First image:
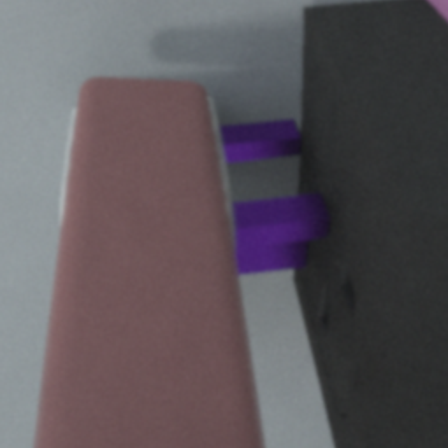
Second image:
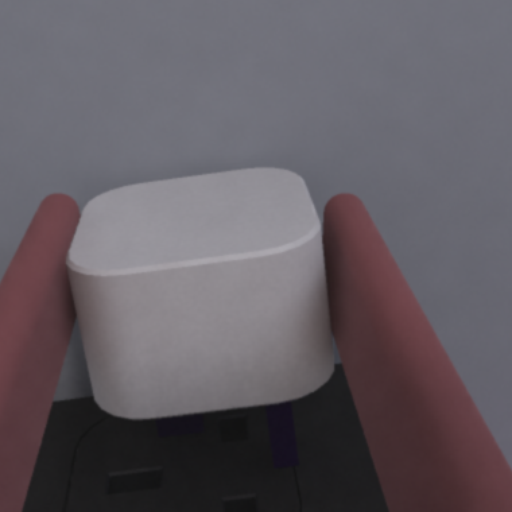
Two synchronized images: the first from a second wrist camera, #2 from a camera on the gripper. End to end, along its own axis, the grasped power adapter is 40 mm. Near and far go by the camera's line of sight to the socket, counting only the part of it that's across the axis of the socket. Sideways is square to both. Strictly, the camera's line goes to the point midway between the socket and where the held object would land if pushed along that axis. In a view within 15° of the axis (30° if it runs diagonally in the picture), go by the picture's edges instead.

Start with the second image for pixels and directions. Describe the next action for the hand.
Shift the grasped power adapter 9 mm to the left and 9 mm toward the viewer. Then slide it straight in.
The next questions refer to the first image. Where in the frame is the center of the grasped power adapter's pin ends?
(309, 214)
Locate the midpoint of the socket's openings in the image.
(328, 282)
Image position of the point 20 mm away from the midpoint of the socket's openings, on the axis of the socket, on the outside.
(212, 296)
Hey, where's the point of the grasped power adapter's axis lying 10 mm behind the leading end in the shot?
(253, 220)
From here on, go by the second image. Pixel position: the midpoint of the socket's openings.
(179, 474)
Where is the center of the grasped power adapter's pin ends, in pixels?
(224, 424)
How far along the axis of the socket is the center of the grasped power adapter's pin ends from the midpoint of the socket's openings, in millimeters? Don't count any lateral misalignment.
2 mm
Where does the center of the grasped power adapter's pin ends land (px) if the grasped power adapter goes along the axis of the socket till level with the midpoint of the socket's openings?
(225, 433)
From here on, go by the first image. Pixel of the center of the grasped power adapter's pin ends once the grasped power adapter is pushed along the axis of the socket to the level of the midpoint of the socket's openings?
(319, 213)
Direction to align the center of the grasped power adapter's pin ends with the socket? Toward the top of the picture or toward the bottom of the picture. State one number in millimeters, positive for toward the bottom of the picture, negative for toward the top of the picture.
13
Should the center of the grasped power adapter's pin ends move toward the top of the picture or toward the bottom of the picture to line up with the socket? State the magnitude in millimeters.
13 mm down
